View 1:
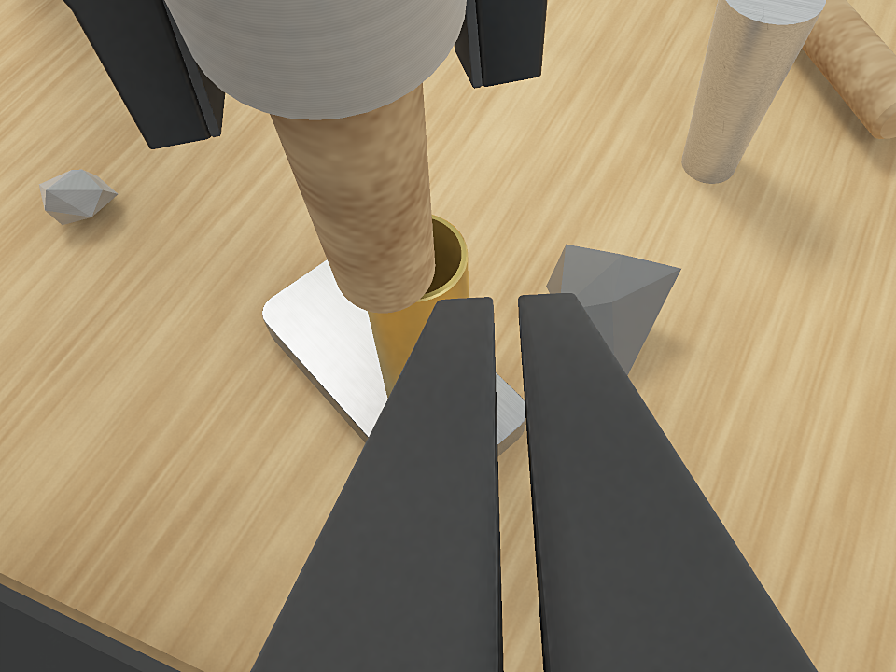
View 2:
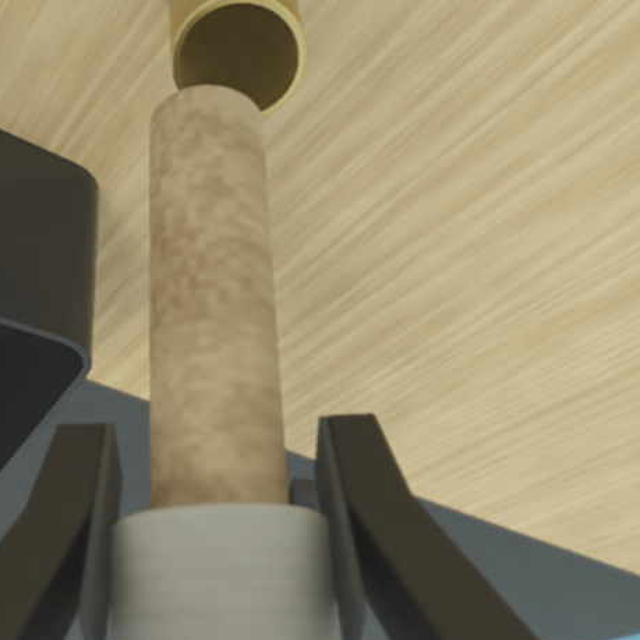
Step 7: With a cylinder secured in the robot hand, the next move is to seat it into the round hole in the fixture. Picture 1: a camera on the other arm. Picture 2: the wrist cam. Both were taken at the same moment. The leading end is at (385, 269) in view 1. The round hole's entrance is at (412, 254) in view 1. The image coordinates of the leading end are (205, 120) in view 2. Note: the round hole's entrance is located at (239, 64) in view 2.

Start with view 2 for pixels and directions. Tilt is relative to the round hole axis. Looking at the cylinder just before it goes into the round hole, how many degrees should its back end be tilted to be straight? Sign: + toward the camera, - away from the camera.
+12°
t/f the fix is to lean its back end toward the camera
true
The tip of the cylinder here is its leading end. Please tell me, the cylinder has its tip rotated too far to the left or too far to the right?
Too far to the right.
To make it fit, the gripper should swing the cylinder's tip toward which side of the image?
Left
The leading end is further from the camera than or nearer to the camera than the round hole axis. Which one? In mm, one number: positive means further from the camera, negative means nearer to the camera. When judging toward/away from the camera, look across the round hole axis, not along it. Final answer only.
6.5
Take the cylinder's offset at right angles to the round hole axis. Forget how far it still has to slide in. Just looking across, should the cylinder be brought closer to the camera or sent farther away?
closer
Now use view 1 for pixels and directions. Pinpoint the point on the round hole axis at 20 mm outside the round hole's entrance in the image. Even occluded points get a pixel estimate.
(404, 194)
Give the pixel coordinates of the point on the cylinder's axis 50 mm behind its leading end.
(354, 132)
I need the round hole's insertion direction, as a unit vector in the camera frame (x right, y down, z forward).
[0.03, 0.51, 0.86]
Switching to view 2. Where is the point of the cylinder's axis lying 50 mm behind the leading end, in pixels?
(214, 367)
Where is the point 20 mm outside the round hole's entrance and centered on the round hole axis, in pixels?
(247, 134)
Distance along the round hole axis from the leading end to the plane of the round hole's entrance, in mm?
6.0 mm
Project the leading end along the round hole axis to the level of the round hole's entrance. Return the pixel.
(204, 100)
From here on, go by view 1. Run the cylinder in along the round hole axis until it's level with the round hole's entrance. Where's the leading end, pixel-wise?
(388, 285)
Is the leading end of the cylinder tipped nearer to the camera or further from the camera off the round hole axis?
further
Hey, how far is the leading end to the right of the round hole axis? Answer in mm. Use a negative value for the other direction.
-6.2
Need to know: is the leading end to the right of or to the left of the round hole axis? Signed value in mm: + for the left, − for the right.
6.2
